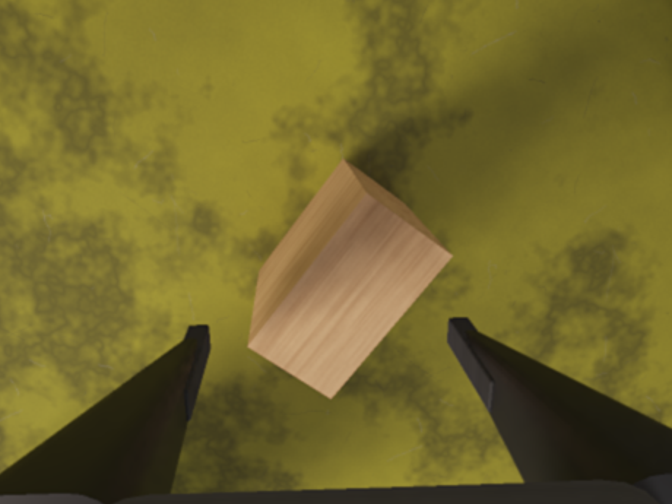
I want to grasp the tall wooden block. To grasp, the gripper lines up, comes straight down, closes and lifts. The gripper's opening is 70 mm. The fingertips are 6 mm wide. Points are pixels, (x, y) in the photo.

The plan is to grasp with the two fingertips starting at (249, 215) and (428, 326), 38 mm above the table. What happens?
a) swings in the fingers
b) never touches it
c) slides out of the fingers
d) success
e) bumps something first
d
